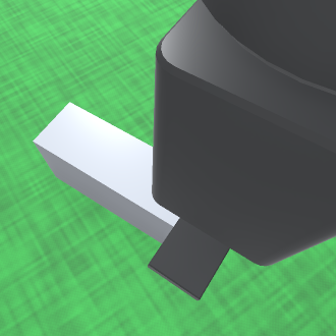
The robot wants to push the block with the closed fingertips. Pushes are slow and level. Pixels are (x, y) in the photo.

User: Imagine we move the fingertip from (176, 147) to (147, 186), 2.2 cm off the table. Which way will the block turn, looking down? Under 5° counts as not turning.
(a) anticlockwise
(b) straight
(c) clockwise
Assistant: c
